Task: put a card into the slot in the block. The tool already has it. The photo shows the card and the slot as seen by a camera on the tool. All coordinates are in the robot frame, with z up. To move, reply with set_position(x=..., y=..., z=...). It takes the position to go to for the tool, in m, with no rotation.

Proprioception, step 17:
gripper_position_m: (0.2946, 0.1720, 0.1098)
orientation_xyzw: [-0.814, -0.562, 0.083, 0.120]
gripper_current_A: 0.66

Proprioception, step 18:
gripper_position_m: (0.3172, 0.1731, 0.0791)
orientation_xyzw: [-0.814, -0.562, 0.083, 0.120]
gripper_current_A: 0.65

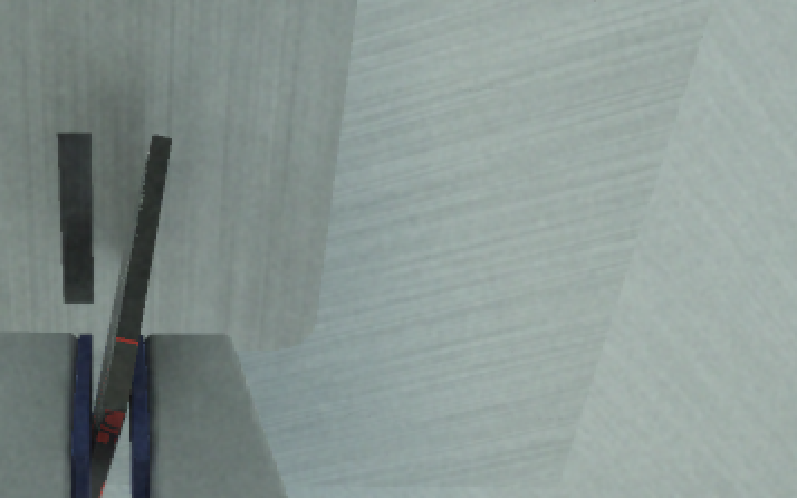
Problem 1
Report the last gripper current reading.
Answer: 0.65 A
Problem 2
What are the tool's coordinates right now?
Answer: (0.3172, 0.1731, 0.0791)
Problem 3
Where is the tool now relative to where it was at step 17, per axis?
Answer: (0.0226, 0.0011, -0.0307)
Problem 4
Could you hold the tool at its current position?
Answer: set_position(x=0.3172, y=0.1731, z=0.0791)
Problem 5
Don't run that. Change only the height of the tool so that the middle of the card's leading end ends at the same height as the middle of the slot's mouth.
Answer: set_position(x=0.3172, y=0.1731, z=0.0760)
